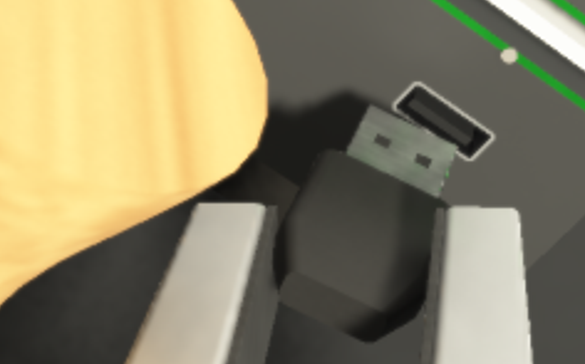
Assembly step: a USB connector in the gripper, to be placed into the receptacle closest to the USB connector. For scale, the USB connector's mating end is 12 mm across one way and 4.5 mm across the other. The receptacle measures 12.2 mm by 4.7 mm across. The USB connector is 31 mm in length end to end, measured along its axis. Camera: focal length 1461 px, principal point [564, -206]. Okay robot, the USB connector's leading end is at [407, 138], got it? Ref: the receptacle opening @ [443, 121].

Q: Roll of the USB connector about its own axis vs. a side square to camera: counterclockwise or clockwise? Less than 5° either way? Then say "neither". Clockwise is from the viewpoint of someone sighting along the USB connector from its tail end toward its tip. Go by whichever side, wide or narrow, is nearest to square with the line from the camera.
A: neither

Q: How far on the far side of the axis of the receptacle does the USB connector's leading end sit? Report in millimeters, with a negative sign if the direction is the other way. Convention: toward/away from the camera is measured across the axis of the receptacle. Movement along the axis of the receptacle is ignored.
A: -3

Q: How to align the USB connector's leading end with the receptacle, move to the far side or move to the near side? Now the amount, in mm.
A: Far side, 3 mm

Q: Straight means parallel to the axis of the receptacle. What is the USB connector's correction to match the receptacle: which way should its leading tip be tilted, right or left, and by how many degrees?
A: Left, 7 degrees

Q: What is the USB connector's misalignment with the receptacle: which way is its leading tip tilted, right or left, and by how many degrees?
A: Right, 7 degrees

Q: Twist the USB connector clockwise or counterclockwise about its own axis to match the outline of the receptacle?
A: Clockwise

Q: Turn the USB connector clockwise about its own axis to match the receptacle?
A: Yes

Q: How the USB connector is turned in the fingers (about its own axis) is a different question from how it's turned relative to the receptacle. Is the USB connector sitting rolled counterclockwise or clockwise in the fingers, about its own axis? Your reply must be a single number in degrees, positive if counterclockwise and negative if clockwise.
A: -23
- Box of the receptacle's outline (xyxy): [394, 83, 492, 159]
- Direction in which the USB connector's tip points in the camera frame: [0.15, -0.34, 0.93]
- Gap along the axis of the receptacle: 8 mm
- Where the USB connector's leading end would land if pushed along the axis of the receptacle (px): [416, 99]
